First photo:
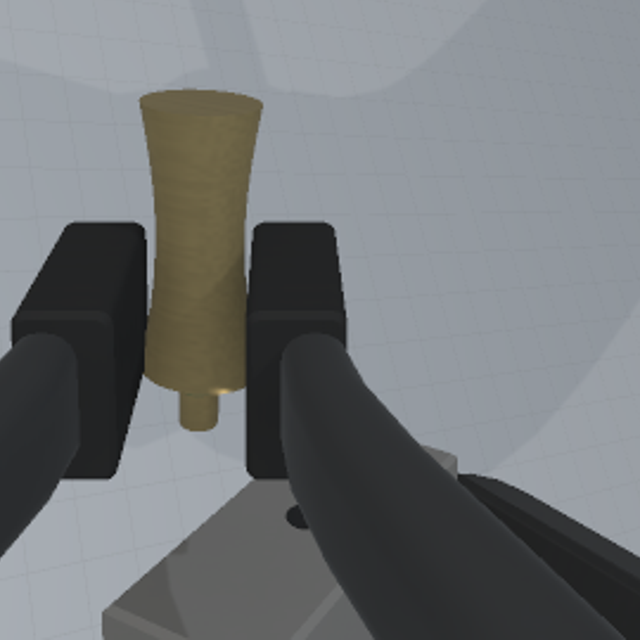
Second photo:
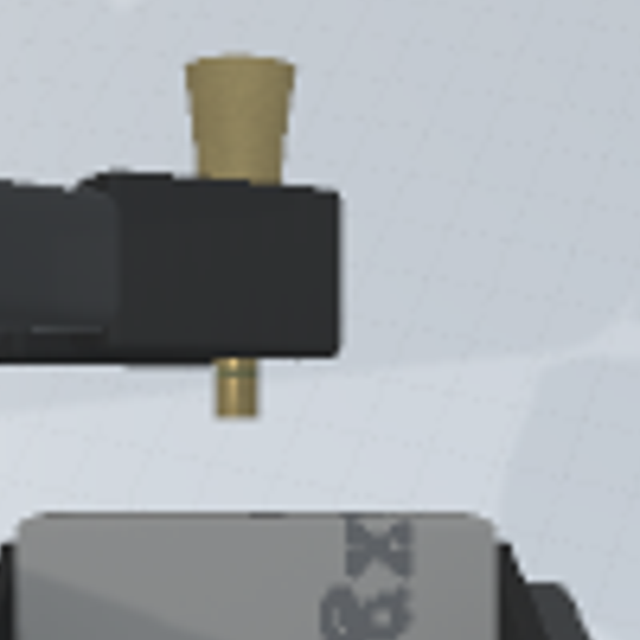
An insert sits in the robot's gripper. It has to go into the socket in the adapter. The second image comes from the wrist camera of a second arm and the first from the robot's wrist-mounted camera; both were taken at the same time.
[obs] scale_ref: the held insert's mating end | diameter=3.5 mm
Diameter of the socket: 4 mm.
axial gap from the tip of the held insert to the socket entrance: 7.3 mm
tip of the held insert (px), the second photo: (236, 420)
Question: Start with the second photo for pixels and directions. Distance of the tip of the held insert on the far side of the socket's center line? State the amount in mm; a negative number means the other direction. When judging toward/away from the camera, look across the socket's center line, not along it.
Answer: +9.9
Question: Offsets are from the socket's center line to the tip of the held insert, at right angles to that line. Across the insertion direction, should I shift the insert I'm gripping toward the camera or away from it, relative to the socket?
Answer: I should shift it toward the camera.
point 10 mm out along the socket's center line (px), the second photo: (267, 384)
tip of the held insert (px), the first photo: (198, 422)
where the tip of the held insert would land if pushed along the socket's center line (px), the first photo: (200, 496)
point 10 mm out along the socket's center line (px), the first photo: (308, 411)
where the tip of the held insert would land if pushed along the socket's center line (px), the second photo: (236, 509)
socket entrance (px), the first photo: (308, 516)
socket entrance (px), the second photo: (267, 514)
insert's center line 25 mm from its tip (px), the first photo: (200, 151)
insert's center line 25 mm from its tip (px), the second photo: (239, 119)
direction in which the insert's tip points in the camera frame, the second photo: [-0.01, 0.99, 0.17]
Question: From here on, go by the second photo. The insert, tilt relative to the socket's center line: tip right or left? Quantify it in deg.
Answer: left, 1°
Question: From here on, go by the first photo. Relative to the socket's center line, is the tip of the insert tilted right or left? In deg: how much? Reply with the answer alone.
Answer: left, 1°
